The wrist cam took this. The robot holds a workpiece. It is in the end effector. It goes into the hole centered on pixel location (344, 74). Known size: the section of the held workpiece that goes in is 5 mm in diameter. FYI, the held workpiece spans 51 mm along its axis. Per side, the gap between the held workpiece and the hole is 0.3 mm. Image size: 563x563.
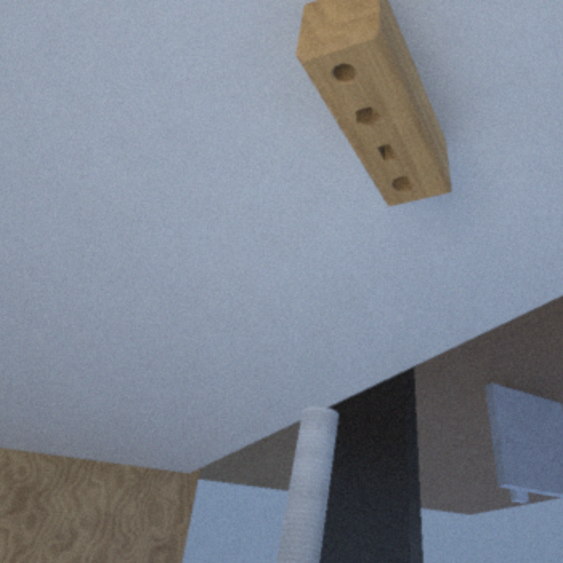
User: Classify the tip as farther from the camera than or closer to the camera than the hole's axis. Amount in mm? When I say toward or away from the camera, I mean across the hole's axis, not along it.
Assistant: Closer, 6.1 mm
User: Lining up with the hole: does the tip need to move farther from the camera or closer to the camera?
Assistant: Farther
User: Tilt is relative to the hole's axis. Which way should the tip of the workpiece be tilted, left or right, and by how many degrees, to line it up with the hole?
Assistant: Left, 5 degrees
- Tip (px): (320,412)
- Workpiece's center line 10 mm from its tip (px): (308,495)
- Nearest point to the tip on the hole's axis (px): (321,425)
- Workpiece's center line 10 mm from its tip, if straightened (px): (315,496)
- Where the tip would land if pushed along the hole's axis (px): (344,54)
